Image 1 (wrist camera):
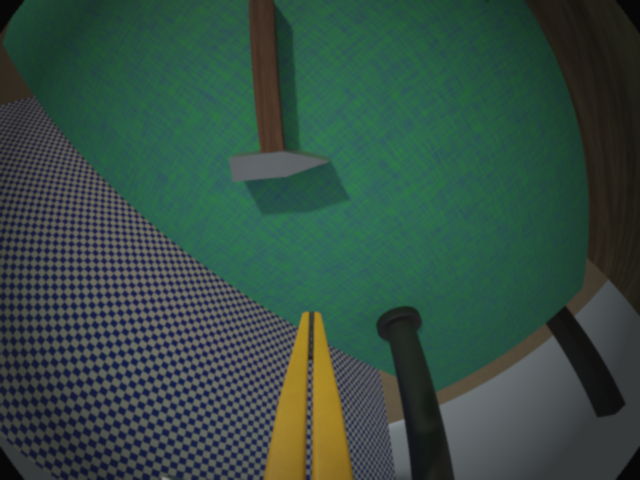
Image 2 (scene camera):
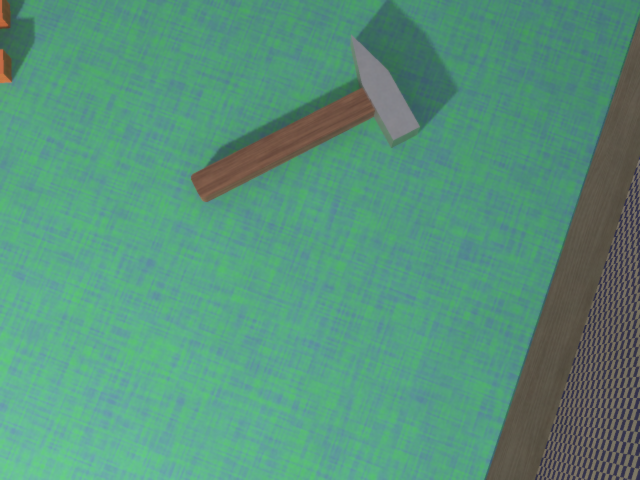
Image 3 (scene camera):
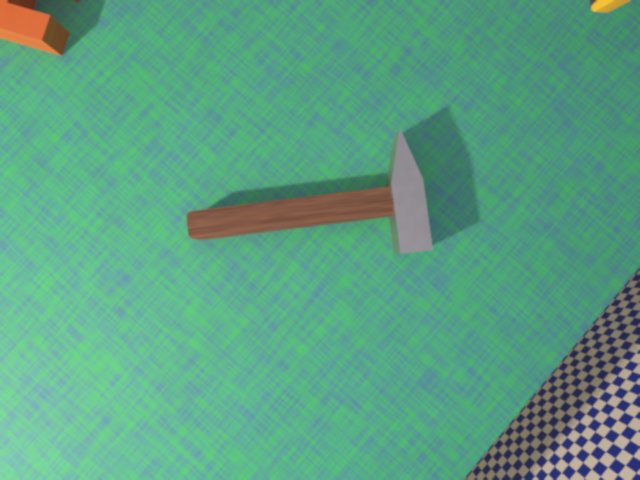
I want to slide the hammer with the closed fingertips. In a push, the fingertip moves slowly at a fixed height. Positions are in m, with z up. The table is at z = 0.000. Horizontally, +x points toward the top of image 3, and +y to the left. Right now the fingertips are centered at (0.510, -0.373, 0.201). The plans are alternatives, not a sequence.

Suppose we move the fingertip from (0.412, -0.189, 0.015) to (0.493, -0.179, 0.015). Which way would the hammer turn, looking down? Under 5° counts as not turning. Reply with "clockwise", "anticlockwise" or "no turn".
clockwise

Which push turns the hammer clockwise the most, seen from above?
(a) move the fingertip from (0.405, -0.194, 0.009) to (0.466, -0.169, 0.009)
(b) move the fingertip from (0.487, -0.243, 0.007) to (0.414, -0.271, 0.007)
(a)

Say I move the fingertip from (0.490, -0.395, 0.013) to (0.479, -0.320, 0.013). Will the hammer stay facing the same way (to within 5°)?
No
